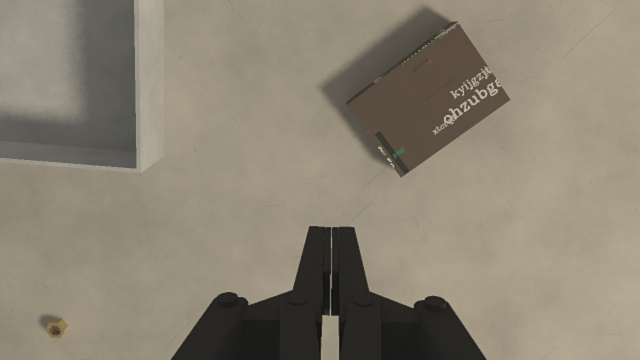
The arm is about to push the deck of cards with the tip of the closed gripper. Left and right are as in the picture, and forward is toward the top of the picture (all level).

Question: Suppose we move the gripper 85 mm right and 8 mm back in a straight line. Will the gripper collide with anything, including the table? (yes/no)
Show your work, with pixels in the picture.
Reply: Path of the gripper's tip: (331, 245) to (603, 273)
Height above the table: 211 mm to 211 mm
Nothing is in the way.
Answer: no
